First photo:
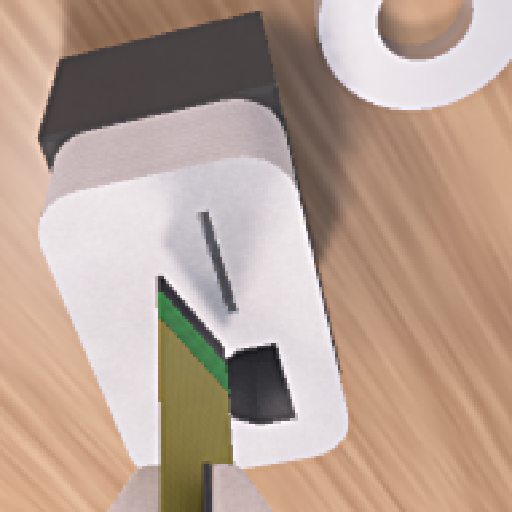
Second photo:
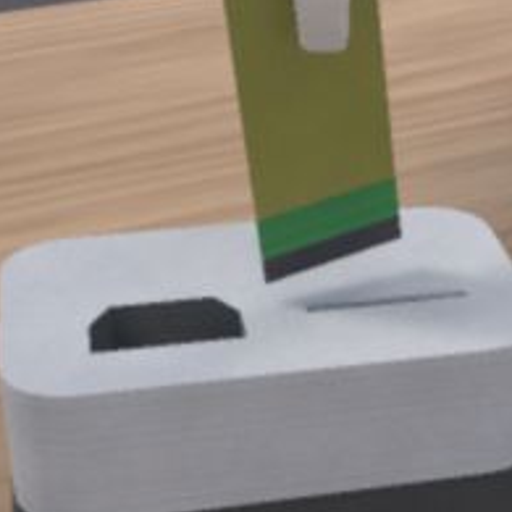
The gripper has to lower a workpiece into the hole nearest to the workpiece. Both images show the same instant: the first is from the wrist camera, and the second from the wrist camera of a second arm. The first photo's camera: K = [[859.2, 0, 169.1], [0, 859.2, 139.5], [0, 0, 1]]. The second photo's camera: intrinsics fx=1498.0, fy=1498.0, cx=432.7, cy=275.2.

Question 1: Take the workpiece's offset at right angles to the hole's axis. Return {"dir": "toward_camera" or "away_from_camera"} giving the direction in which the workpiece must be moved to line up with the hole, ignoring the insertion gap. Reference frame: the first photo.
{"dir": "toward_camera"}

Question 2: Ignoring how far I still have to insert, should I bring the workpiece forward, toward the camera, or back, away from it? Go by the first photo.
I should bring it forward.

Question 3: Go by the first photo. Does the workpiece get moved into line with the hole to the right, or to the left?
right

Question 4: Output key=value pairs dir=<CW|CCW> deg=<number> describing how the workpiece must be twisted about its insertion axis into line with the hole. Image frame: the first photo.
dir=CW deg=17

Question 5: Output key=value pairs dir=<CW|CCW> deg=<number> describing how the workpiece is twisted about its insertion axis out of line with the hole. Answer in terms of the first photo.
dir=CCW deg=17

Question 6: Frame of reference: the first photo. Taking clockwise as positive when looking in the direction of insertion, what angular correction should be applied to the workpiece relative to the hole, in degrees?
17°

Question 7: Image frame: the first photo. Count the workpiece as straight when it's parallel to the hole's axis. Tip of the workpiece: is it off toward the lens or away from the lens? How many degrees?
Toward the lens, 6°

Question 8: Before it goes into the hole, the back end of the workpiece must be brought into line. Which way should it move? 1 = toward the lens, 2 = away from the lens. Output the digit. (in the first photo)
1

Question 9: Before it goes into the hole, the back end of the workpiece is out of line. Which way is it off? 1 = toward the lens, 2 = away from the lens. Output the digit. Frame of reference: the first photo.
2
